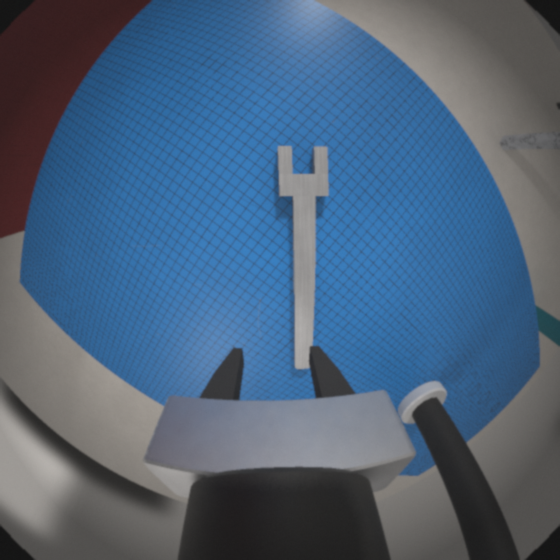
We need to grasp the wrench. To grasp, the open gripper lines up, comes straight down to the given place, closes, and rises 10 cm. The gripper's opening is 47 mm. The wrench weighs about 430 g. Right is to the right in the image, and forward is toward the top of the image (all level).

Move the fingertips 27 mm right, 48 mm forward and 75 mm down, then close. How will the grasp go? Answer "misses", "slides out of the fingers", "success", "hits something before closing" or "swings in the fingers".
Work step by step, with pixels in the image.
Open fingertips: (278, 261) and (328, 260)
Their height above the table: 6 mm
Way in: clear.
The fingers overlap it by 5 mm from their tips.
Width at the pads: 18 mm
Once gripped, the pads press on it head-on.
Weight: about 430 g
Center of mass: (304, 261), 1 mm horizontally from the middle of where it's gripped
The pads can hold that.
Answer: success

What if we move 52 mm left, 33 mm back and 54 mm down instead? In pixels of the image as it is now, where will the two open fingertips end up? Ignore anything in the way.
(201, 345) and (247, 346)

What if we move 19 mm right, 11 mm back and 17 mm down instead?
(270, 353) and (328, 350)
